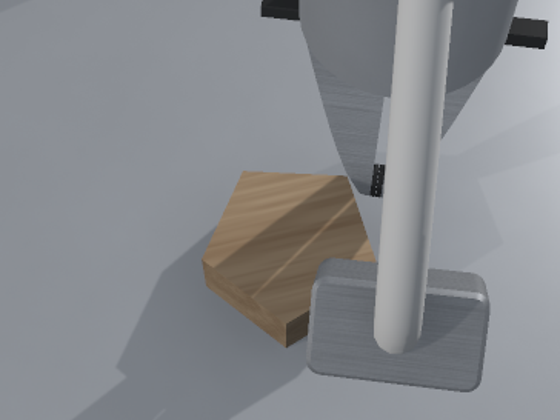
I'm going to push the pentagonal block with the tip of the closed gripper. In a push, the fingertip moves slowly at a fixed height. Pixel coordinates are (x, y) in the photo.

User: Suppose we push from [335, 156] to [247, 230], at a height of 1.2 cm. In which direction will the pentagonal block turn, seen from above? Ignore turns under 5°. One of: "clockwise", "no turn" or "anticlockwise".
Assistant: anticlockwise
